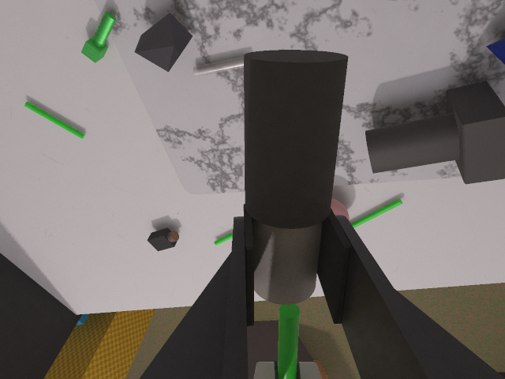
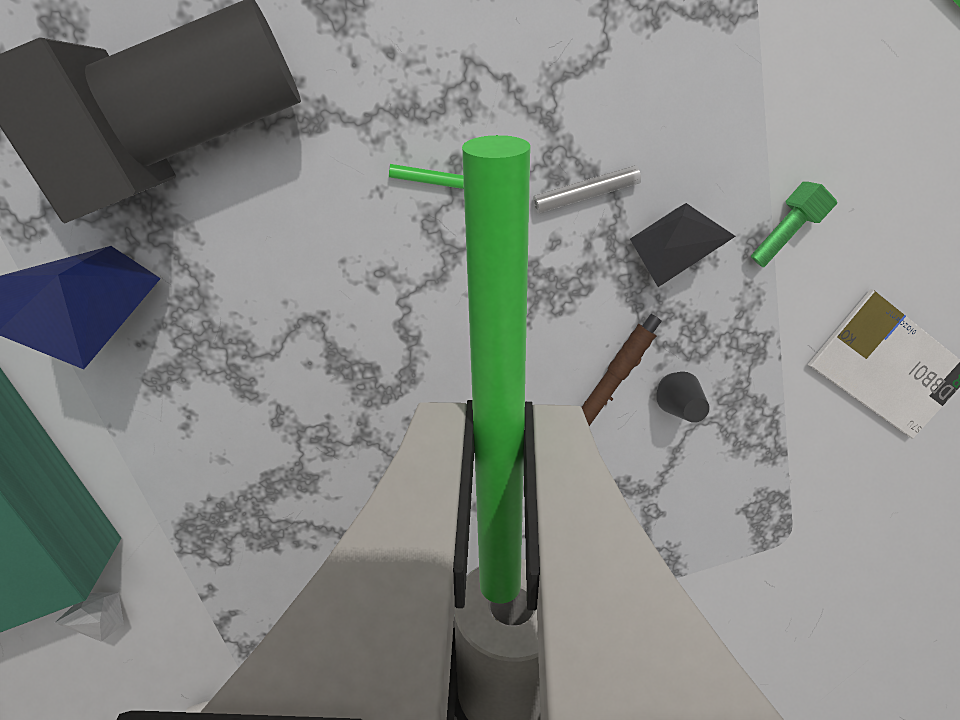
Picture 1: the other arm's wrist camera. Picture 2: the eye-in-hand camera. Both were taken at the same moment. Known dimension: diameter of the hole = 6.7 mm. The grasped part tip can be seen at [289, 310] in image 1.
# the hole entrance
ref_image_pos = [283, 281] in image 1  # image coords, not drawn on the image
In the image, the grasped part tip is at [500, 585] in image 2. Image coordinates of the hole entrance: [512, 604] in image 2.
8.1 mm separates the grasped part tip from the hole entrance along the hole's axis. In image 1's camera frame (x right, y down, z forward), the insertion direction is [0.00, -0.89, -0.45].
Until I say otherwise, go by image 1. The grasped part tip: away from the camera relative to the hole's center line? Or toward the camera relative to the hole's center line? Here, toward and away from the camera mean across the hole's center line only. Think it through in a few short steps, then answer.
Image 1: tip at [289, 310], hole at [283, 281]
Image 2: tip at [500, 585], hole at [512, 604]
Let g be the gap along the axis, d the offset away from image 1's camera, and s the offset to the right in image 1
s ≈ 2.2 mm
In image 1 it looks 7.5 mm out along the axis: 0.75 g - 0.66 d + 0.01 s = 7.5
In image 2 it looks 2.4 mm out along the axis: 0.55 g + 0.82 d - 0.13 s = 2.4
Solving: g = 8.1 mm, d = -2.1 mm
Answer: Toward

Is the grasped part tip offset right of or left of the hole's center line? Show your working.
Tip at [289, 310], hole at [283, 281]
Gap along the axis ≈ 8.1 mm
Pushed straight in, it lands at [290, 288]
Its miss has a component of 8.0 px right
Scale that way ≈ 3.71 px/mm
Offset = 8.0 / 3.71 = 2.2 mm
Answer: Right
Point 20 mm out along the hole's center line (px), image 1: [280, 333]
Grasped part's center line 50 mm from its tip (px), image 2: [497, 272]
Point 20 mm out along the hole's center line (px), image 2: [516, 515]
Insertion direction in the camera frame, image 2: [0.00, 0.81, 0.59]
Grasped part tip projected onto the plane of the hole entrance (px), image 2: [499, 618]

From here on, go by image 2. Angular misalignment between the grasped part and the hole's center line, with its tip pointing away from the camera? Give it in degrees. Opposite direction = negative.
1

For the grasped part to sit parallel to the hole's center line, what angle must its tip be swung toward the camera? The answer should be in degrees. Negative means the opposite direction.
1
